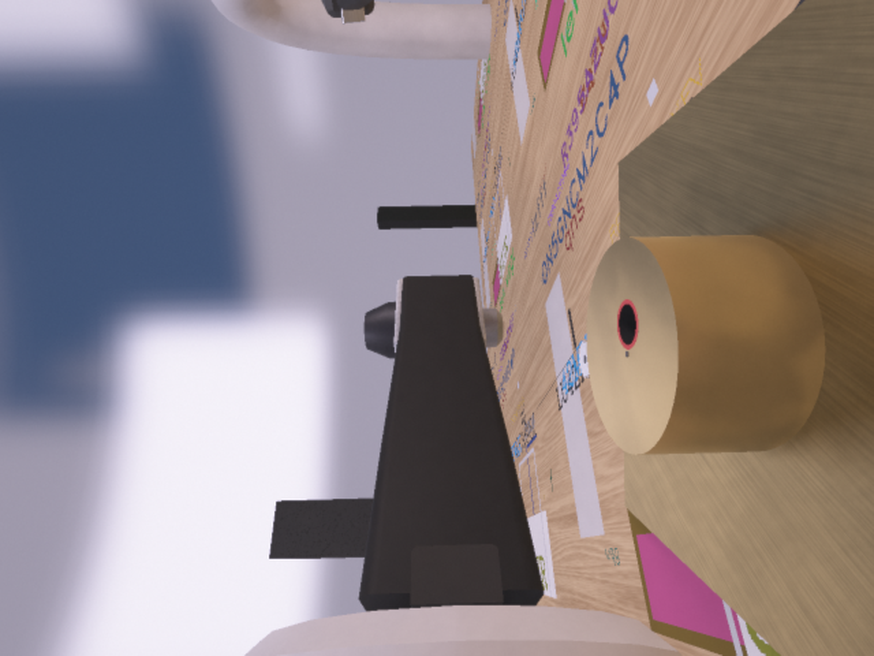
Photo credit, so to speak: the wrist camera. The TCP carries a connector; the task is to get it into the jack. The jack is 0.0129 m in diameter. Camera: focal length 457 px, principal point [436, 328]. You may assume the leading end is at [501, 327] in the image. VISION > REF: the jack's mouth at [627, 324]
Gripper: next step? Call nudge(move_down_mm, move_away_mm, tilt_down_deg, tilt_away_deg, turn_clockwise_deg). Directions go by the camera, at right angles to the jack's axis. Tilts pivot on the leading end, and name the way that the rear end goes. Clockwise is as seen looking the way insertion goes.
nudge(0.0, -0.2, 0, 0, 0)

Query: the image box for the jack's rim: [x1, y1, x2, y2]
[618, 303, 636, 345]

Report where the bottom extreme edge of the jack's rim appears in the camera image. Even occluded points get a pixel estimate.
[627, 345]

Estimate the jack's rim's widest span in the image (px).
41 px

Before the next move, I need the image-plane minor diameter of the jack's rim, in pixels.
17 px

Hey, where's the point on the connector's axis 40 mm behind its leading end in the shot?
[372, 330]

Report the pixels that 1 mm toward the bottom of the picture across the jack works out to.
3.2

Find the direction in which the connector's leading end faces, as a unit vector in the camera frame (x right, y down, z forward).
[1.00, -0.03, 0.01]

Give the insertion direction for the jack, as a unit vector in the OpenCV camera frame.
[1.00, -0.02, 0.01]

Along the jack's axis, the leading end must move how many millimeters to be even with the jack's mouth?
39.4 mm

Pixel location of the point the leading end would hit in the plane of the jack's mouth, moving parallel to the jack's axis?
[626, 324]

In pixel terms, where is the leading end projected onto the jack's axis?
[501, 327]

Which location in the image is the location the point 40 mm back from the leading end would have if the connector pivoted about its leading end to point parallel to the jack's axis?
[372, 330]

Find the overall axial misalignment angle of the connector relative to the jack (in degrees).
0°
